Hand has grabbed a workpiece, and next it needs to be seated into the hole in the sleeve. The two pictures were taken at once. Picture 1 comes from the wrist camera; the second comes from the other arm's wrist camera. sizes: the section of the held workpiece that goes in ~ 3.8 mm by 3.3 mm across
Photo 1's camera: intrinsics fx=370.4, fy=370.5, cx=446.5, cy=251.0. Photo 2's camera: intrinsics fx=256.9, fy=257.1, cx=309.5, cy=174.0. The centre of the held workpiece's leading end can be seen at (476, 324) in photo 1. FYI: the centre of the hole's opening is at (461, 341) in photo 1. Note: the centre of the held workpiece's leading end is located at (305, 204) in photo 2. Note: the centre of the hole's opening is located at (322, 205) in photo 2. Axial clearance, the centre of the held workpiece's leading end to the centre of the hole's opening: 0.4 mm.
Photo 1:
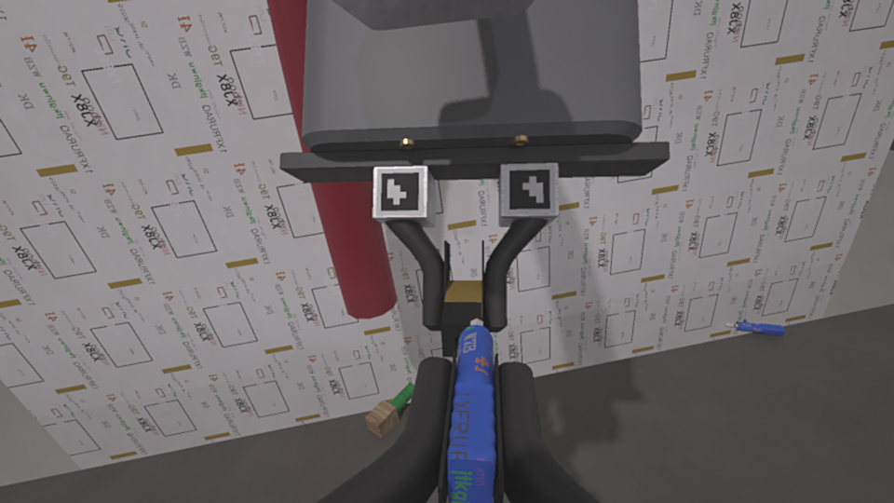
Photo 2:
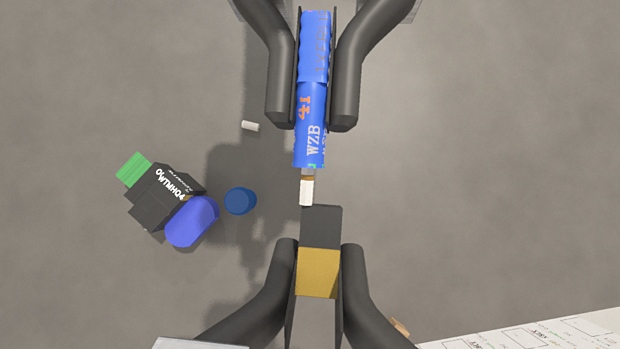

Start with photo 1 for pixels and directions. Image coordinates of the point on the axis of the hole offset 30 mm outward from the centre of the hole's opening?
(452, 436)
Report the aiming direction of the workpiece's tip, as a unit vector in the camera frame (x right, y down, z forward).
[0.10, -0.33, 0.94]
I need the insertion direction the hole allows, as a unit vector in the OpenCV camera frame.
[0.09, -0.44, 0.89]
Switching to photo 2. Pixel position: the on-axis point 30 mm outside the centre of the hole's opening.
(329, 103)
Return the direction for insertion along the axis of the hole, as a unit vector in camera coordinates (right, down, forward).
[-0.07, 1.00, -0.04]
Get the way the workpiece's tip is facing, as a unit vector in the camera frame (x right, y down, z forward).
[-0.06, 0.99, 0.08]
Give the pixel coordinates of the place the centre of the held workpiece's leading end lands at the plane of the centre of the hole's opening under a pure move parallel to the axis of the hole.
(305, 205)
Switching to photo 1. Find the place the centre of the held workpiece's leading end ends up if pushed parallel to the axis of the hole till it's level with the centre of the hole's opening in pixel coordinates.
(476, 323)
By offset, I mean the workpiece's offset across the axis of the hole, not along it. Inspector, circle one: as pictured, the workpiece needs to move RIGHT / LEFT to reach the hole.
Left
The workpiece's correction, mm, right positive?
-4 mm
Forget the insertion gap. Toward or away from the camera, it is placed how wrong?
Too much toward the camera
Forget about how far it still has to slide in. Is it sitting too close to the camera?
Yes
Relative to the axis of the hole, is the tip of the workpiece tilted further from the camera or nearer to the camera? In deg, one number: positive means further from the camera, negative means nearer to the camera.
7
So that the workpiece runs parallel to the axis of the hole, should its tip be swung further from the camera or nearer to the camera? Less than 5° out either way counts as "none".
Nearer
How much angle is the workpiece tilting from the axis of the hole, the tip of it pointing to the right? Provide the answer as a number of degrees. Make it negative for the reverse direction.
0
